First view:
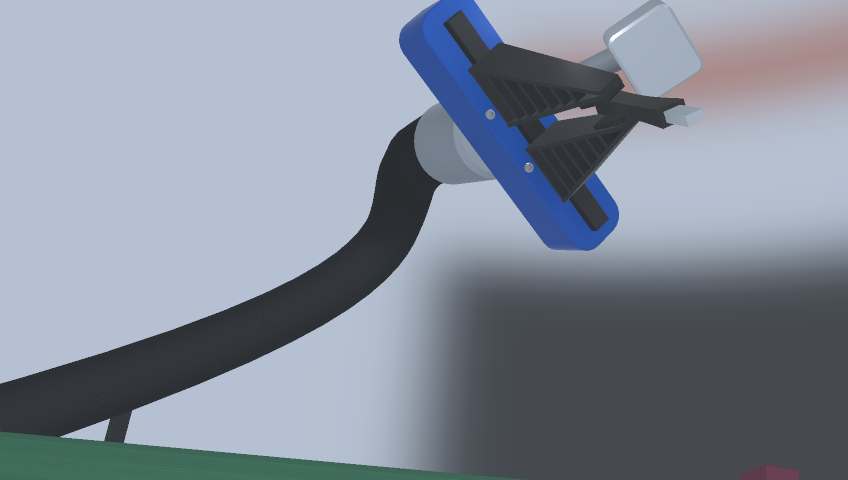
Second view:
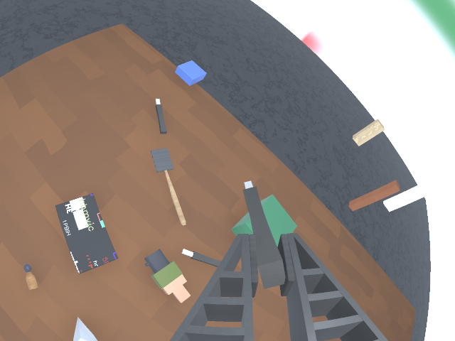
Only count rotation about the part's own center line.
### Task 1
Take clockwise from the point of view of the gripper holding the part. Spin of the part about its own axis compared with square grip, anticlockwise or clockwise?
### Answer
anticlockwise

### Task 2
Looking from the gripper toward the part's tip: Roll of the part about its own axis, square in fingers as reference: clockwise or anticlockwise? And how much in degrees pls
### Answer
anticlockwise, 15 deg

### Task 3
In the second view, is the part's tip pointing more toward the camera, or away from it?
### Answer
away

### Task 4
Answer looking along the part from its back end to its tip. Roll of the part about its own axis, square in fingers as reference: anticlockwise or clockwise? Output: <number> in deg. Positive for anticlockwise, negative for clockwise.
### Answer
+15

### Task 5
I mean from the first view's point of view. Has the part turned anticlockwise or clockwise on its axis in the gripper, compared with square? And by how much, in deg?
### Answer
clockwise, 15 deg
